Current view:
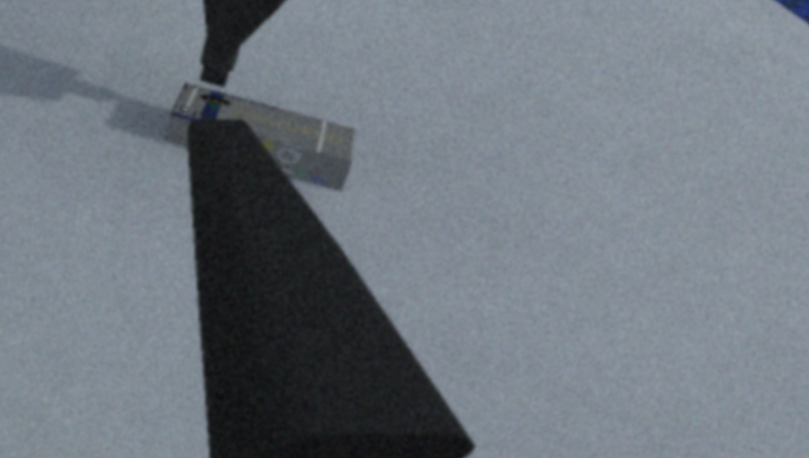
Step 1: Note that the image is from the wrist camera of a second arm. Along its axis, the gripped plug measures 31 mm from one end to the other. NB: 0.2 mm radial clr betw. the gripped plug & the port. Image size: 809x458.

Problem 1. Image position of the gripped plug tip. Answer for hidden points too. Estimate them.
[212, 83]
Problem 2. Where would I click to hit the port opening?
[215, 99]
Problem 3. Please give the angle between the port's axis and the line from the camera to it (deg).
61
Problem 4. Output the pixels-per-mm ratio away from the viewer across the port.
1.6
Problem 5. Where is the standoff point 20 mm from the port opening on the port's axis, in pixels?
[229, 42]
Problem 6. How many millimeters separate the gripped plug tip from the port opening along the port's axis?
1 mm
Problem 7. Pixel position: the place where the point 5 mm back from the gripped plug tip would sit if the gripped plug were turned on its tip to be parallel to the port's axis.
[215, 69]
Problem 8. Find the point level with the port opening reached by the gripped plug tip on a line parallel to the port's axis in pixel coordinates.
[211, 87]
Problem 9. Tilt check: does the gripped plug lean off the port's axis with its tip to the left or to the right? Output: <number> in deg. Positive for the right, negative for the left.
-1
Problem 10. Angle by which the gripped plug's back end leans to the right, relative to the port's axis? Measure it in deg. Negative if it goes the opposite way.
+1
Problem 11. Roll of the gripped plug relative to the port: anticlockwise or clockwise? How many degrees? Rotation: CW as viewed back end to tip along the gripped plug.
Unclear from this view: probably between 8° clockwise and 28° anticlockwise. A closer look or another angle would help.
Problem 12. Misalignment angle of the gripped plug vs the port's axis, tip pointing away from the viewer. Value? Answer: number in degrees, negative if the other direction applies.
+1
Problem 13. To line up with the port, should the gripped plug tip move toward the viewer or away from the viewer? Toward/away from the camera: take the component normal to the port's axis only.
toward
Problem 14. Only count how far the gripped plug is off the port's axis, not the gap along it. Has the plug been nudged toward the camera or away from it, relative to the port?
Away from it
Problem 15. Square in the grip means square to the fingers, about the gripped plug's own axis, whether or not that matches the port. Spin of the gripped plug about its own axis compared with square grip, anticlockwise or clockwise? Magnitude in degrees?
Unclear from this view: somewhere between 12° clockwise and 24° anticlockwise. A closer look or another angle would help.
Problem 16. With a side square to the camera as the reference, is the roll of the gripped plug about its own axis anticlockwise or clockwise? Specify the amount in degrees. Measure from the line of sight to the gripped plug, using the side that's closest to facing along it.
Unclear from this view: somewhere between 18° clockwise and 19° anticlockwise. A closer look or another angle would help.
